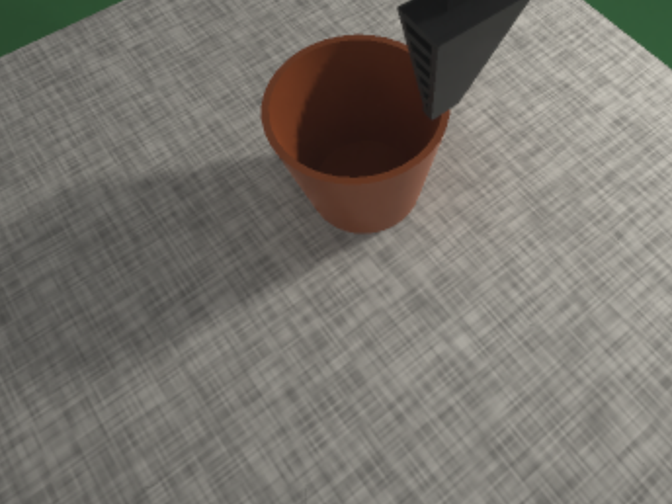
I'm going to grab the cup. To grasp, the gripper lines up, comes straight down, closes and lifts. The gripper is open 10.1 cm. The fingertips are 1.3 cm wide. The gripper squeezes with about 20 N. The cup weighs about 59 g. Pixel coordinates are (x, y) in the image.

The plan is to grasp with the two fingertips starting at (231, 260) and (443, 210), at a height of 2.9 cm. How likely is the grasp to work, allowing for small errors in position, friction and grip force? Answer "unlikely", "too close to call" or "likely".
unlikely
